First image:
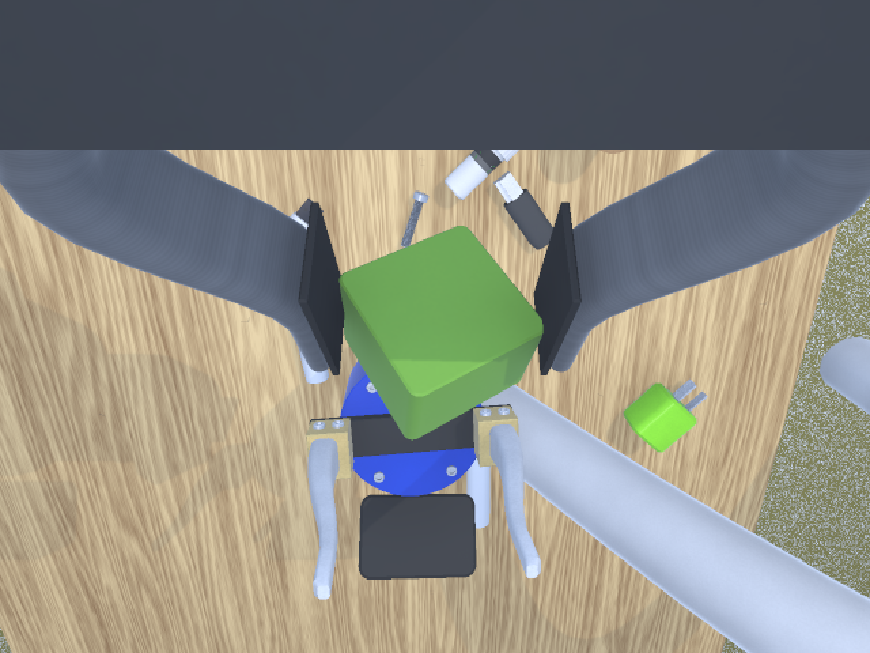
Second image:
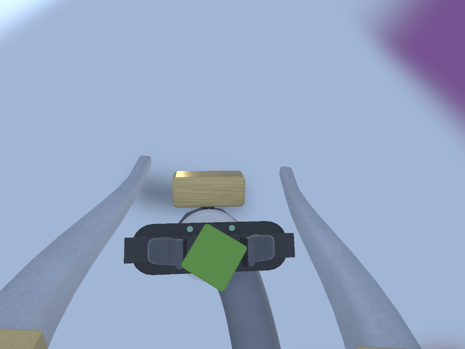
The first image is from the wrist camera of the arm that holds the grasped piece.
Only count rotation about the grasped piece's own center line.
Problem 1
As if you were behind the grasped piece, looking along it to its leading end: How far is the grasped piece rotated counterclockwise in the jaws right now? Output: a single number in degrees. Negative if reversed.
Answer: 32
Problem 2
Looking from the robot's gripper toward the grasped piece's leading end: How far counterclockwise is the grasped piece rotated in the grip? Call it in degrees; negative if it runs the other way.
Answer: 32
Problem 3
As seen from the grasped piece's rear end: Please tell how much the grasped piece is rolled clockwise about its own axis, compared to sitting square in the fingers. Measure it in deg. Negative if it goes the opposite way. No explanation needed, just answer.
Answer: -32
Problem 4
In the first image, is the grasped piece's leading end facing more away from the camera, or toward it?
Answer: Away
